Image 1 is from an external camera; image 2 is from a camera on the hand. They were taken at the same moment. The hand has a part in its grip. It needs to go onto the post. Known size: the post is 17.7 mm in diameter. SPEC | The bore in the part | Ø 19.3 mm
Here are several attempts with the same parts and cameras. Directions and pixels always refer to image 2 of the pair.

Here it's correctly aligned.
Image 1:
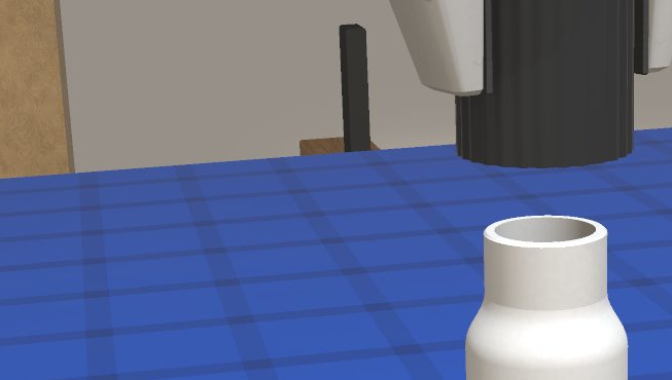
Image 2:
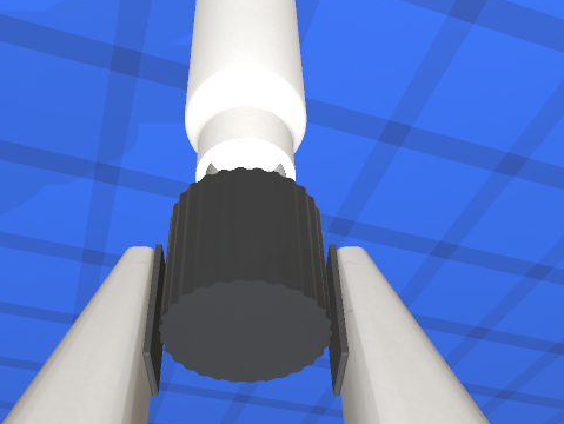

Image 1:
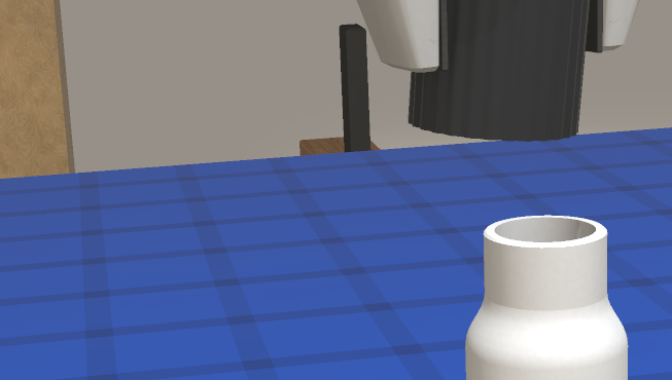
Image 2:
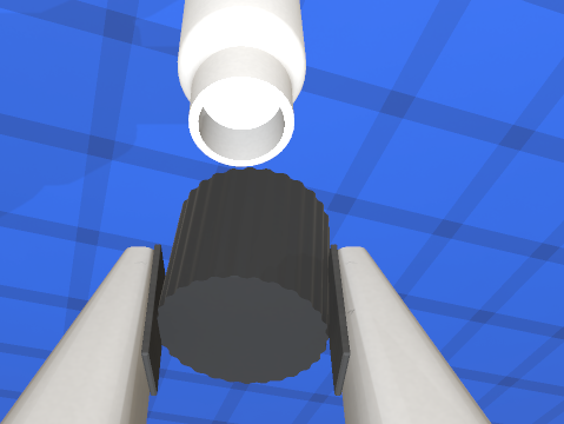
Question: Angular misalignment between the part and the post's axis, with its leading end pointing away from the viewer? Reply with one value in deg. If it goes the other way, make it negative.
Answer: +2

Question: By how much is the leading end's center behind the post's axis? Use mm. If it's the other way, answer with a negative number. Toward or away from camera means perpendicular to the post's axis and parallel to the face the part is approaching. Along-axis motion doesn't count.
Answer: +10.2

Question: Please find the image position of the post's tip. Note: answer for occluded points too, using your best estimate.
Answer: [241, 125]

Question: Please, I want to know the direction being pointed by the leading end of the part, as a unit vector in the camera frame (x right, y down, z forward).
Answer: [0.09, -0.76, 0.64]

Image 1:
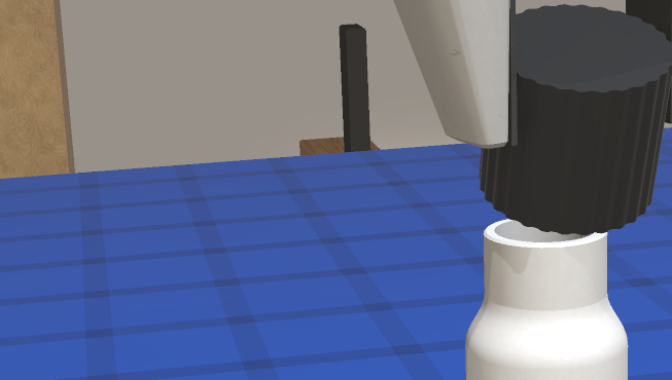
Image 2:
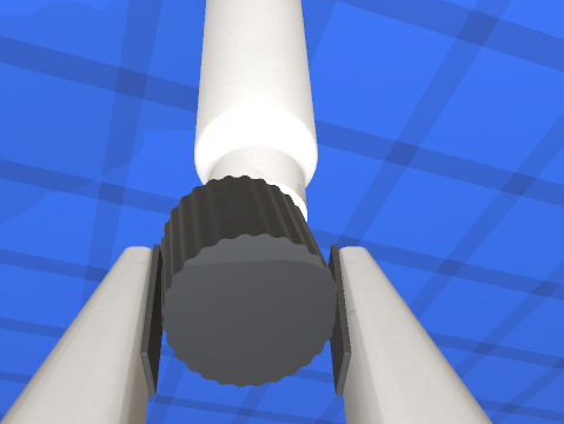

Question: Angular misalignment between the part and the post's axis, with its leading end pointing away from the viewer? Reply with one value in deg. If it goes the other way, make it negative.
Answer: +20

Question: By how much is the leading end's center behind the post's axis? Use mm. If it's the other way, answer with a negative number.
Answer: +0.1

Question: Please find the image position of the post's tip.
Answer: [256, 220]

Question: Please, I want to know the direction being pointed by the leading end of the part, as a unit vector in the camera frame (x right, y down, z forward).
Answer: [-0.11, -0.51, 0.85]
